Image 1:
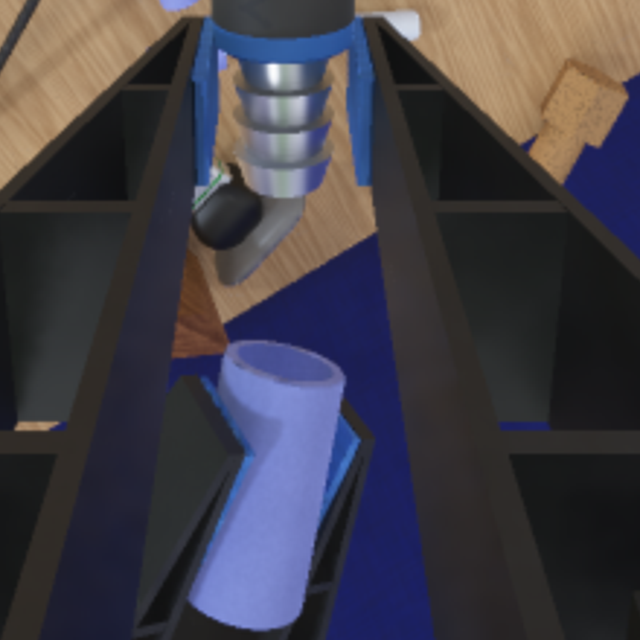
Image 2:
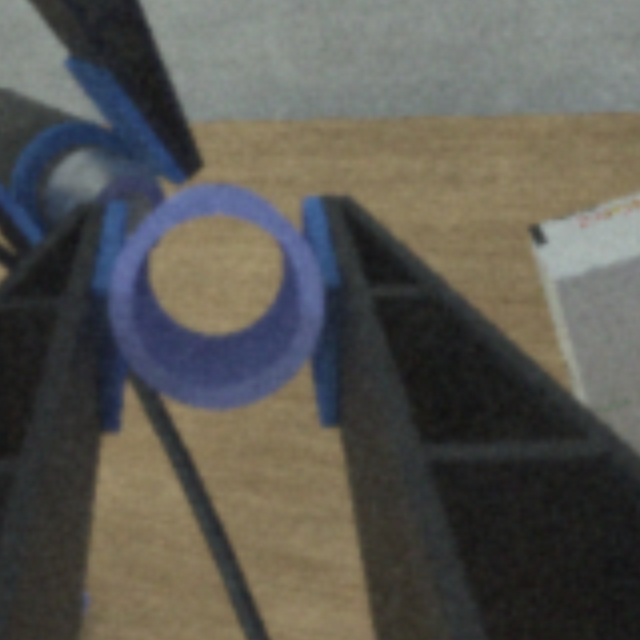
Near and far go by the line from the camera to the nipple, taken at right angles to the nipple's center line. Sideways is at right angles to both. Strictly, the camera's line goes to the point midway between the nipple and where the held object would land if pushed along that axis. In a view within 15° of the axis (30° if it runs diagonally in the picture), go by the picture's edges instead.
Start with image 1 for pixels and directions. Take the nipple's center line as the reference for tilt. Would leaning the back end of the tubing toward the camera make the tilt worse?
Yes
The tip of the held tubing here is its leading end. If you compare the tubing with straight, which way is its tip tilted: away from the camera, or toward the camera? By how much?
Away from the camera, 20 degrees
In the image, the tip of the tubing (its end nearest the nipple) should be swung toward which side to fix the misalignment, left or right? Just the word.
left
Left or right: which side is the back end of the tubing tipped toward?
Left
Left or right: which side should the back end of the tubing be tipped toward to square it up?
Right
